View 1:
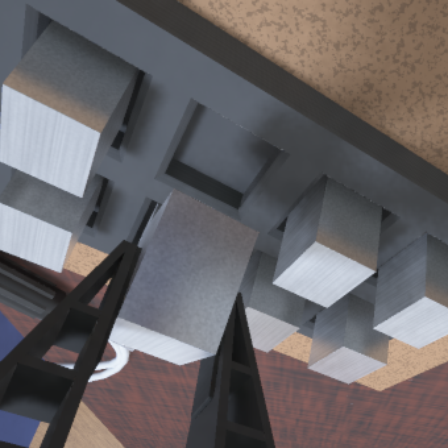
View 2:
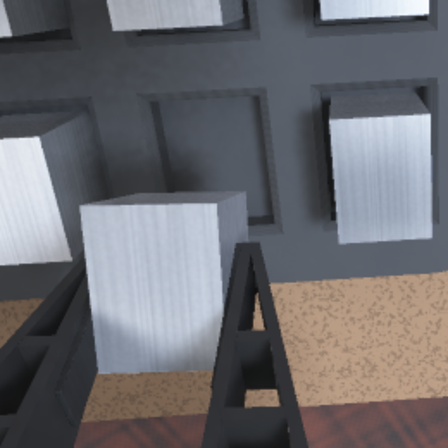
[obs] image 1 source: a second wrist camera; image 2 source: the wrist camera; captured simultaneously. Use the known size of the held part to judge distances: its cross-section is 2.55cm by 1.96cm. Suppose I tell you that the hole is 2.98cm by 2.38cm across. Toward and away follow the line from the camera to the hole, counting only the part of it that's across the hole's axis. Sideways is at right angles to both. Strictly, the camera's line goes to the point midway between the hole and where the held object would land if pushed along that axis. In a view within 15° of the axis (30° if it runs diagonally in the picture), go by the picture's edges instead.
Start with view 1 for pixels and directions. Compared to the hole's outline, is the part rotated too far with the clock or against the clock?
with
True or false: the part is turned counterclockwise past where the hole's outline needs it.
False
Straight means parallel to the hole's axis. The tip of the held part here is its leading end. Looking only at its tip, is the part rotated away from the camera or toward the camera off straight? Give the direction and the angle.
Toward the camera, 13°
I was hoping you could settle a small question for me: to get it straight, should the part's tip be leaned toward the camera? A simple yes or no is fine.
No
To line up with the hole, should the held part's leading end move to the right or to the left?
Left
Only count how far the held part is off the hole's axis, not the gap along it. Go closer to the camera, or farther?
Farther.
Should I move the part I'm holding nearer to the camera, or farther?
I should move it farther.
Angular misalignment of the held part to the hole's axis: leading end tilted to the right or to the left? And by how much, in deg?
Right, 2 degrees
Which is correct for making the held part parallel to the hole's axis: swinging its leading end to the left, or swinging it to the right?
Left
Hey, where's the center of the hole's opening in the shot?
x=218, y=167
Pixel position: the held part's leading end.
x=199, y=229
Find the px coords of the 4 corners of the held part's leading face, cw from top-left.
x=174, y=187, x=259, y=232, x=219, y=261, x=146, y=227
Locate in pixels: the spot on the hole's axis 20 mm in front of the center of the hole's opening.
x=199, y=220
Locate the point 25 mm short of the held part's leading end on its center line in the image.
x=159, y=328
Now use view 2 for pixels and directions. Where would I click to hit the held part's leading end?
x=198, y=259
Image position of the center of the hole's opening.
x=213, y=167
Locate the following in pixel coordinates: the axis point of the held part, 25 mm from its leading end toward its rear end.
x=162, y=285
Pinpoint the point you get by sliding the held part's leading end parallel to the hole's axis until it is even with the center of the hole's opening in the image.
x=223, y=210
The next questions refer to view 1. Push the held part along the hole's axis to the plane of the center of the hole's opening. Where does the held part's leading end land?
x=230, y=142
